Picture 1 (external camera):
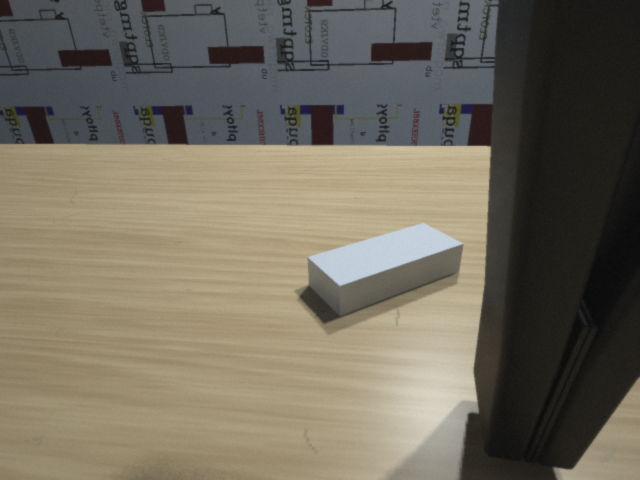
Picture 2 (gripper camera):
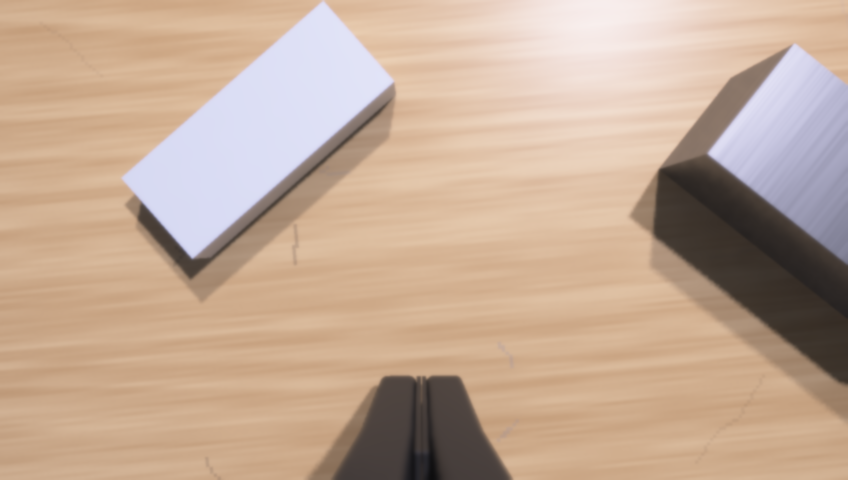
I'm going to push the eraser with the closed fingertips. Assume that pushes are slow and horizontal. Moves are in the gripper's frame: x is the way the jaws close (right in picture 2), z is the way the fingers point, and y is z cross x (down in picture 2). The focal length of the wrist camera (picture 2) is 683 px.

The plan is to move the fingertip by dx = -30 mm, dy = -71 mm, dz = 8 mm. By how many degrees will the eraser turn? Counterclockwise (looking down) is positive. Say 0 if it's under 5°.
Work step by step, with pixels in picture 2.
The push goes from [421, 428] to [272, 84].
In picture 2, it goes mostly up.
The center of mass is at [264, 134].
The push's line passes right of the center of mass.
Pushing up, right of the center of mass, turns it counterclockwise.
Answer: 44
